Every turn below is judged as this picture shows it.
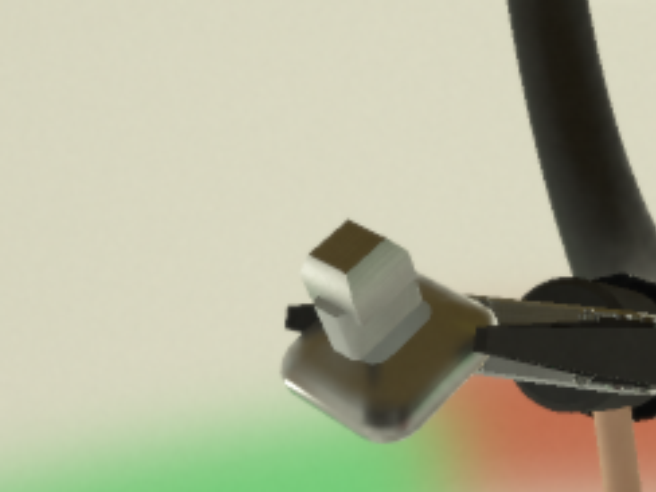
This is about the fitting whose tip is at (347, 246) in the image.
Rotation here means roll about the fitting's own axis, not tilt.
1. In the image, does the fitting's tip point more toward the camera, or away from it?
Toward
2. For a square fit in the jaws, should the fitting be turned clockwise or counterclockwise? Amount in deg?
Counterclockwise, 22°
